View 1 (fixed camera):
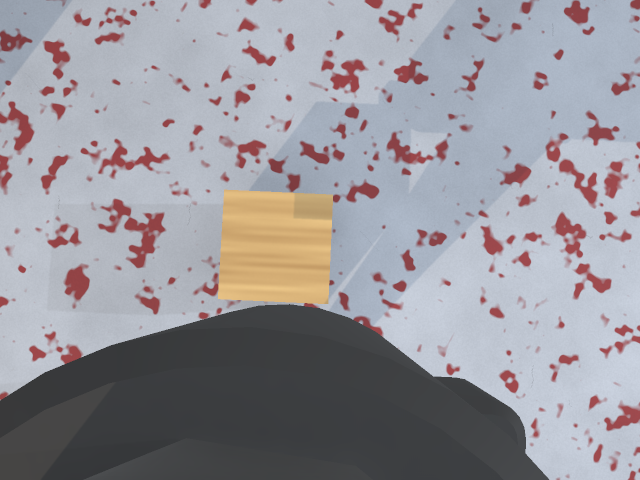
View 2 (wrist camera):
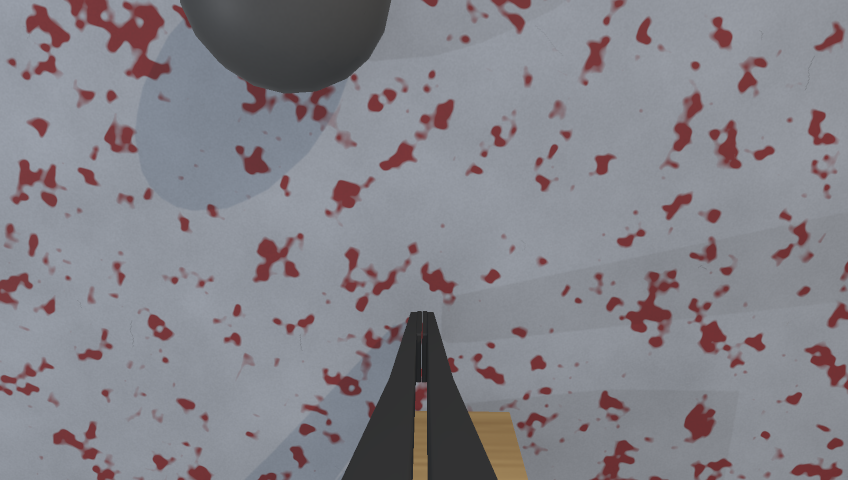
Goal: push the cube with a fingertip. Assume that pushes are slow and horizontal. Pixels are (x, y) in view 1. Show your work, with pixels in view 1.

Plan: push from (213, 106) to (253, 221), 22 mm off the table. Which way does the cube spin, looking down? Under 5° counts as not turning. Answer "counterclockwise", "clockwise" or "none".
Center of mass: (279, 249)
Looking along the push, its line passes 6 mm right of the center of mass.
Pushing on the right turns it counterclockwise.
Answer: counterclockwise
